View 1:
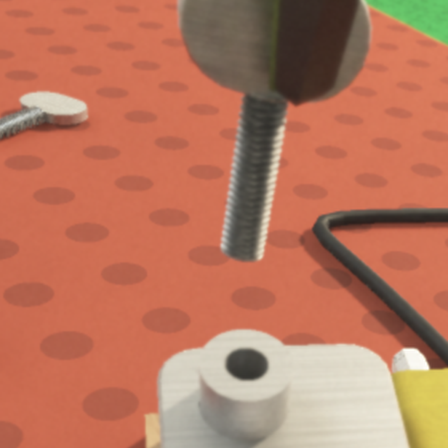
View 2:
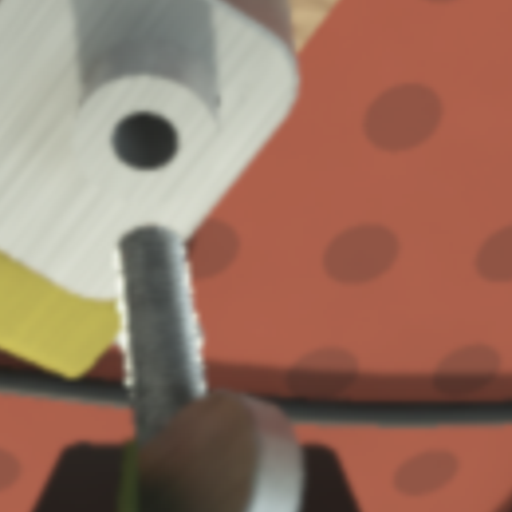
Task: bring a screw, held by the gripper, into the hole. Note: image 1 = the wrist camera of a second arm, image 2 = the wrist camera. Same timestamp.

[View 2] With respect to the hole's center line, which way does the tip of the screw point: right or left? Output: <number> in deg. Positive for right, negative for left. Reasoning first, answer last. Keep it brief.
Tip at x=149, y=246
20 mm back along its center line: x=170, y=419
If it were straight, that would be at x=135, y=376
The difference has a component of 40.6 px right
At about 13.45 px/mm, that's 40.6 / 13.45 = 3.0 mm
Its tail end leans asin(3.0 / 20) = 9° that way, so its tip points left
Answer: -9
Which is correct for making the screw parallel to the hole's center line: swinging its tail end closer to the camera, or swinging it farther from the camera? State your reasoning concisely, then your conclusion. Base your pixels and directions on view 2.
Tip at x=149, y=246
20 mm back along its center line: x=170, y=419
If it were straight, that would be at x=135, y=376
The difference has a component of 44.5 px farther from the camera
At about 10.1 px/mm, that's 44.5 / 10.1 = 4.4 mm
Its tail end leans asin(4.4 / 20) = 13° that way, so its tip points closer to the camera
Answer: Closer
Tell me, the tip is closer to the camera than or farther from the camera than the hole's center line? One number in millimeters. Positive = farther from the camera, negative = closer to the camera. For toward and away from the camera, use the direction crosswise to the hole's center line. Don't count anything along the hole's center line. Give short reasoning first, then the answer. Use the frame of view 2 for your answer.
View 2: tip at x=149, y=246, hole at x=145, y=141
View 1: tip at x=241, y=252, hole at x=246, y=364
Let g be the gap along the axis, d the offset away from view 2's camera, and s the offset to the right in view 2
s ≈ 1.6 mm
In view 2 it looks 9.3 mm out along the axis: 0.45 g + 0.89 d - 0.01 s = 9.3
In view 1 it looks 15.3 mm out along the axis: 0.65 g + 0.45 d + 0.61 s = 15.3
Solving: g = 22.8 mm, d = -1.0 mm
Answer: -1.0
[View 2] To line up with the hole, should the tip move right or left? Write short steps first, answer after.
Tip at x=149, y=246, hole at x=145, y=141
Gap along the axis ≈ 22.7 mm
Pushed straight in, it lands at x=161, y=135
Its miss has a component of 15.4 px right
Scale that way ≈ 9.89 px/mm
Offset = 15.4 / 9.89 = 1.6 mm
Answer: Left
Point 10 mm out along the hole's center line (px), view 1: x=249, y=320
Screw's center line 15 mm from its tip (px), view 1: x=257, y=148
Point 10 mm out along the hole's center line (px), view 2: x=139, y=186
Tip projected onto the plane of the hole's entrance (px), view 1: x=236, y=359
